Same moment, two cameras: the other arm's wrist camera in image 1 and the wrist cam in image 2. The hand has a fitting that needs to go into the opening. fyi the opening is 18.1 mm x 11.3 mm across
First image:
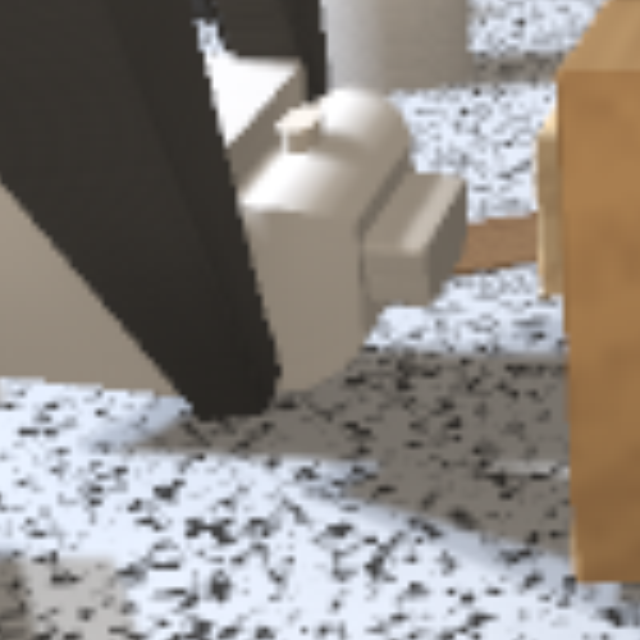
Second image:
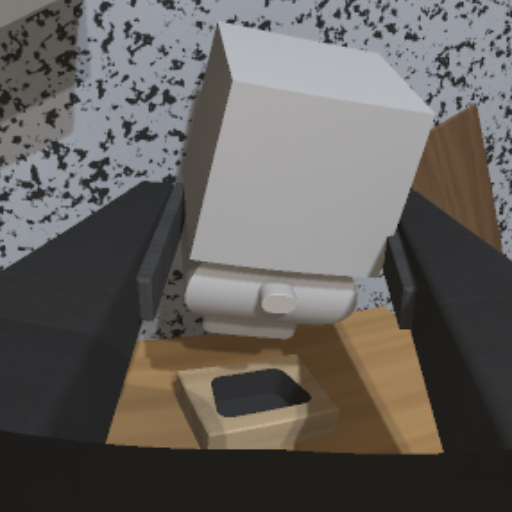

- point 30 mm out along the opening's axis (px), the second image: (275, 262)
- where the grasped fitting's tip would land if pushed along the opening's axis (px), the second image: (238, 368)
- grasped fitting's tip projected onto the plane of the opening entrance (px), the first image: (555, 244)
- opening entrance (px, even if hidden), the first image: (554, 184)
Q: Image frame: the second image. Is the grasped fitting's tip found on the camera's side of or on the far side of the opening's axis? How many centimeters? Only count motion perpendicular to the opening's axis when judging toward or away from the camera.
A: 0.60 cm to the far side
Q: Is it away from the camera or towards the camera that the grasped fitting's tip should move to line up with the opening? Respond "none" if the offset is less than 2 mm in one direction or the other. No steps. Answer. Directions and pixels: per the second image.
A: towards
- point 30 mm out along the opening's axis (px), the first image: (295, 186)
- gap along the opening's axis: 1.25 cm
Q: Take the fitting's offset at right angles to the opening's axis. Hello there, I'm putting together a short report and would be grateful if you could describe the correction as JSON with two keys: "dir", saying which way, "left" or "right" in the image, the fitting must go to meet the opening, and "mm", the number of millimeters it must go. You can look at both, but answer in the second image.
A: {"dir": "right", "mm": 3.9}
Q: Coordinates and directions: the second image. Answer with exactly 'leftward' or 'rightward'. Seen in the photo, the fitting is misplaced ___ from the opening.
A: leftward
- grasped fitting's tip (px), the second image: (244, 319)
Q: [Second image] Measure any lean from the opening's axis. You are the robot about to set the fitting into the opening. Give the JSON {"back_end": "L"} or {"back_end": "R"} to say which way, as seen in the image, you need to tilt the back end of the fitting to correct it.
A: {"back_end": "L"}
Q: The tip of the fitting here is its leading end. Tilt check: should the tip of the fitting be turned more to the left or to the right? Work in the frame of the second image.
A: right
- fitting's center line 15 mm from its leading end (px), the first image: (322, 231)
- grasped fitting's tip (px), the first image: (448, 245)
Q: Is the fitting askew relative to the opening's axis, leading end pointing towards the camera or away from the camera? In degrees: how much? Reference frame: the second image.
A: 2° away
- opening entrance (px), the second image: (256, 391)
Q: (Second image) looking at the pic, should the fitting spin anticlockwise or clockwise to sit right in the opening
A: anticlockwise
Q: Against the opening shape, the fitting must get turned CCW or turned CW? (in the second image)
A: CCW
